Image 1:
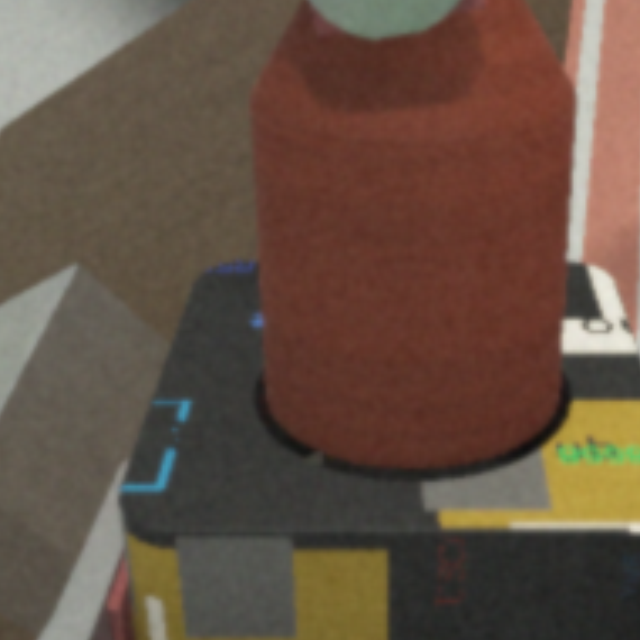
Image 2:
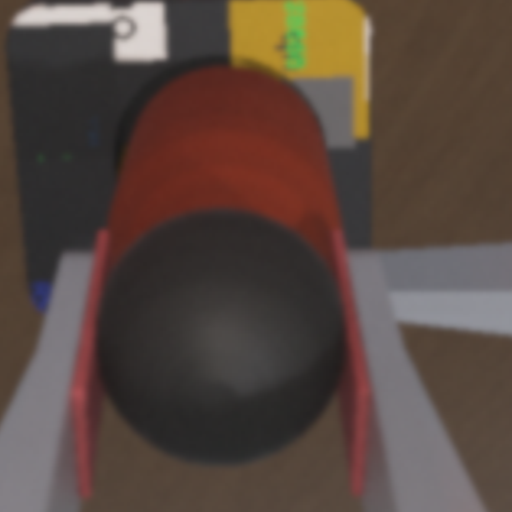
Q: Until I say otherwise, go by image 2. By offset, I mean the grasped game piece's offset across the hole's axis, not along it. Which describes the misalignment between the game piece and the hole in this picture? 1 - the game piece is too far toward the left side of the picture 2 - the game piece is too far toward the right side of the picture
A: 2

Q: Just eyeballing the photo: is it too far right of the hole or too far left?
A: It's too far right.

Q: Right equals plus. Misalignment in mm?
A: 1.0 mm
